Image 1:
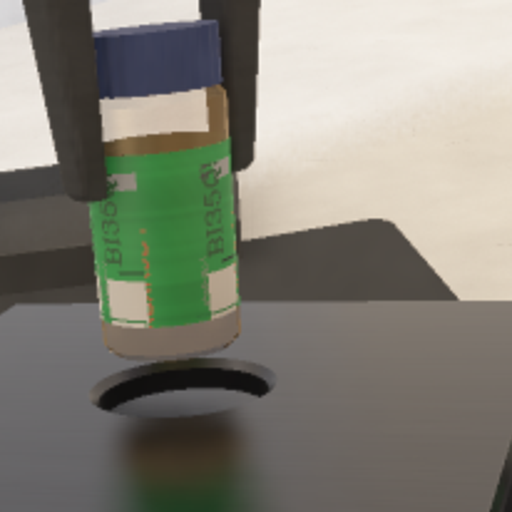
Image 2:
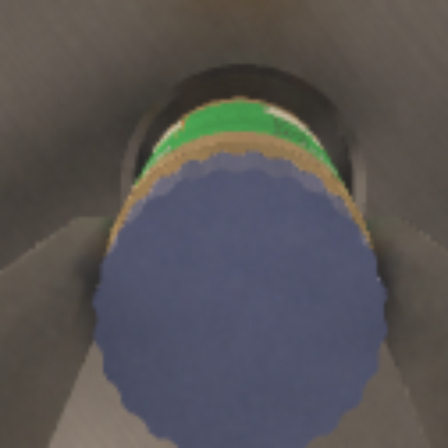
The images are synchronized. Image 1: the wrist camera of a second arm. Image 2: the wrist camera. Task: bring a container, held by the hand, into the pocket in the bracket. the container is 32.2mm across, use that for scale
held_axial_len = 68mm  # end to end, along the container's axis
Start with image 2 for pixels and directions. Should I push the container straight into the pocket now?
Yes. It's lined up and straight, so slide it straight in.
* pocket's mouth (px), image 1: x=182, y=386
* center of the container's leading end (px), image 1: x=173, y=344
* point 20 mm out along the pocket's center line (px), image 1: x=175, y=302
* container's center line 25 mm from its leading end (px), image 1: x=163, y=236
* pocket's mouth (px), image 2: x=243, y=187
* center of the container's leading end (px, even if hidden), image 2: x=239, y=190
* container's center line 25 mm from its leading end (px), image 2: x=239, y=222
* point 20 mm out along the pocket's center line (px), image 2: x=243, y=210
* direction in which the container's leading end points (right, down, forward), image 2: [0.00, 0.01, 1.00]
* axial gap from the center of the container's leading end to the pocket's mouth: 10.1 mm
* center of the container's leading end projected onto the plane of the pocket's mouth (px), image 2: x=239, y=180
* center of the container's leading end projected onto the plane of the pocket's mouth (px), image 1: x=176, y=385
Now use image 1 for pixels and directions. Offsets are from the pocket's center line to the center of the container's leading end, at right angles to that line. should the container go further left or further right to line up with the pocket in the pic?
further right
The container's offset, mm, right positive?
-1.4 mm
